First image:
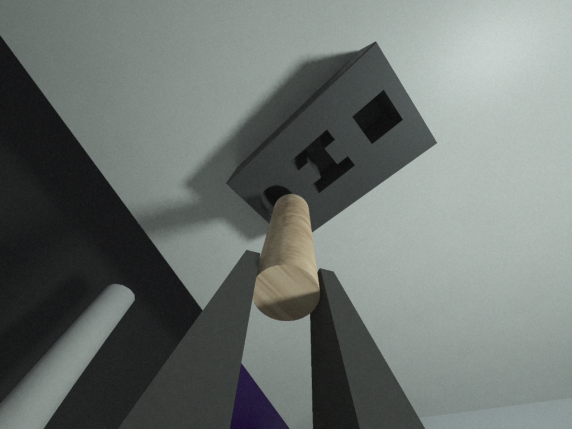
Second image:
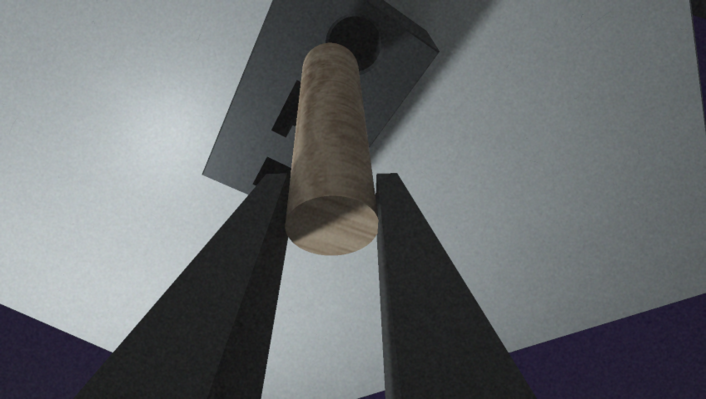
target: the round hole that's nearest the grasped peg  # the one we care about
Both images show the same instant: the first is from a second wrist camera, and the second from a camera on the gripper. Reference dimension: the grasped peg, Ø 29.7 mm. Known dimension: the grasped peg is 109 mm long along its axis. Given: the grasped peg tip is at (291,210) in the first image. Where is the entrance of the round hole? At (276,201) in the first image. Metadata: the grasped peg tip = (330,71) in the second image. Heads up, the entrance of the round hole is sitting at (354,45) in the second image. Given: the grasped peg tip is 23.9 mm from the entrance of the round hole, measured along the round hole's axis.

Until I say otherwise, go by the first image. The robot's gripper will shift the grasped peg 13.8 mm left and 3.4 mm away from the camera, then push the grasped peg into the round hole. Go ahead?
No. Swing the grasped peg's tail end 7.6° away from the camera, pivoting on its leading end. Then make that move, and push it straight in.
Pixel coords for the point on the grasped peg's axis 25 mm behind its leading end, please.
(290,221)
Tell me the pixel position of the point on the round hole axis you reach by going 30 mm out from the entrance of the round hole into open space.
(274,216)
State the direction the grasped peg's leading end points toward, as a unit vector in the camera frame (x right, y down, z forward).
[0.04, -0.35, 0.94]
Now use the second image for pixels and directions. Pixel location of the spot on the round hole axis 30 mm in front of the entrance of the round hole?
(354,62)
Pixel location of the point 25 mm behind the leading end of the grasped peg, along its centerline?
(331,94)
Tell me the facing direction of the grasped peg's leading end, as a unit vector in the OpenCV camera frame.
[-0.05, -0.72, 0.69]
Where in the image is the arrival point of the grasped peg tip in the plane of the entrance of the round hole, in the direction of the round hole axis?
(332,57)
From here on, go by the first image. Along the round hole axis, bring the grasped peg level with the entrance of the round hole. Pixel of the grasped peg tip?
(291,199)
